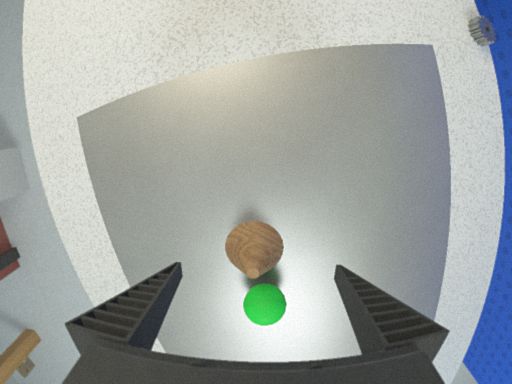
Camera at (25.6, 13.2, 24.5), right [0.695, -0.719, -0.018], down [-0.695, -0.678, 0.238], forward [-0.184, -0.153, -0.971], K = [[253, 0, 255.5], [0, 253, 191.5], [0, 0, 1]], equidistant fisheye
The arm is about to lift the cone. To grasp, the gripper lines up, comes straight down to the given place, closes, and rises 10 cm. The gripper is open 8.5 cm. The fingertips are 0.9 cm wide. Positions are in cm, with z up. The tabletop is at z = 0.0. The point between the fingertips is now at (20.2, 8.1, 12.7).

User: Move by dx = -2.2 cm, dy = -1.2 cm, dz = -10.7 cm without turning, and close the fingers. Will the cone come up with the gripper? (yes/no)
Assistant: no
